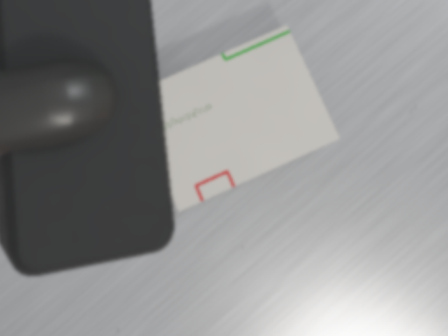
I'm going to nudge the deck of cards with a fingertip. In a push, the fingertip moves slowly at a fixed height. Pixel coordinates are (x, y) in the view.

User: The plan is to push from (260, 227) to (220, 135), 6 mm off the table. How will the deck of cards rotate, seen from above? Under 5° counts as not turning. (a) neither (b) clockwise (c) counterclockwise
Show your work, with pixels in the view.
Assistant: In the view, it goes mostly up.
The center of mass is at (232, 116).
The push's line passes left of the center of mass.
Pushing up, left of the center of mass, turns it clockwise.
Answer: b
